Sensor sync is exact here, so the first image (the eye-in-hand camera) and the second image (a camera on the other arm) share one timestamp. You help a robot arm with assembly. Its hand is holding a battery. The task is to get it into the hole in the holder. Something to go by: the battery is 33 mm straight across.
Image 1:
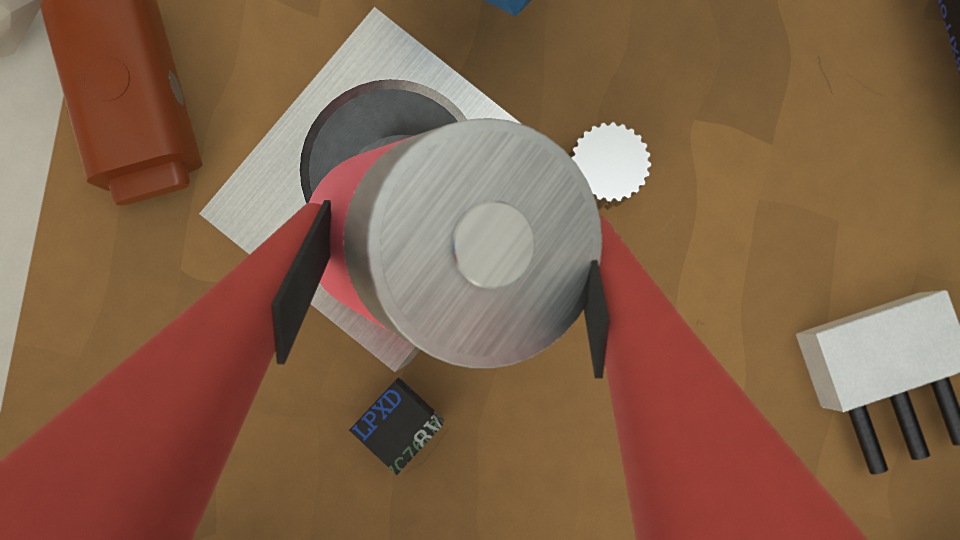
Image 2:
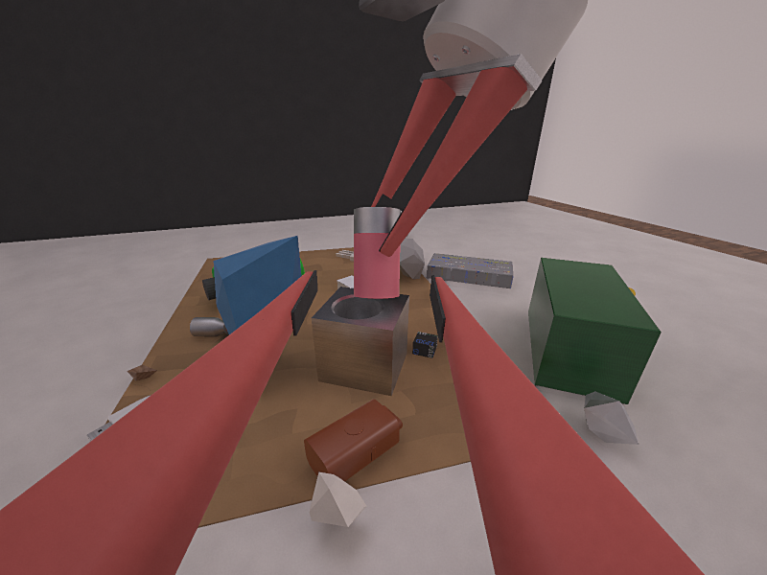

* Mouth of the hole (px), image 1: (391, 168)
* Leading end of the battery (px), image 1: (385, 233)
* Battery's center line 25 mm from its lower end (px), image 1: (418, 236)
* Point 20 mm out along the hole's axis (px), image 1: (383, 146)
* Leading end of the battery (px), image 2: (376, 295)
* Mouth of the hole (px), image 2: (357, 305)
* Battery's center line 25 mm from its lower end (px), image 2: (376, 261)
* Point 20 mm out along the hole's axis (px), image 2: (357, 280)
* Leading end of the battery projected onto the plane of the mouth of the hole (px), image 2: (376, 302)
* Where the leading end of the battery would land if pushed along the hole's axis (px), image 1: (388, 236)
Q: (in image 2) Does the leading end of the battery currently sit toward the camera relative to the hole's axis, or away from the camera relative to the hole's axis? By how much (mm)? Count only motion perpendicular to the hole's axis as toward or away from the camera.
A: Away, 4.4 mm
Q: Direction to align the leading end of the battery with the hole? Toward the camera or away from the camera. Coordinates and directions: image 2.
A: Toward
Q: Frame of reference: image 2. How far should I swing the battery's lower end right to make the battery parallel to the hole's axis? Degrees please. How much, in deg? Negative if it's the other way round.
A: 1.4
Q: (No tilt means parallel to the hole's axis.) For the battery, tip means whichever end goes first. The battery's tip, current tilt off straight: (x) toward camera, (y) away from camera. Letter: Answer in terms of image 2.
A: x
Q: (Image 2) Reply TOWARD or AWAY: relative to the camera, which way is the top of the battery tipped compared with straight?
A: AWAY
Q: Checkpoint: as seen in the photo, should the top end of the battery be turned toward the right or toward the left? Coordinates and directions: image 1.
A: left
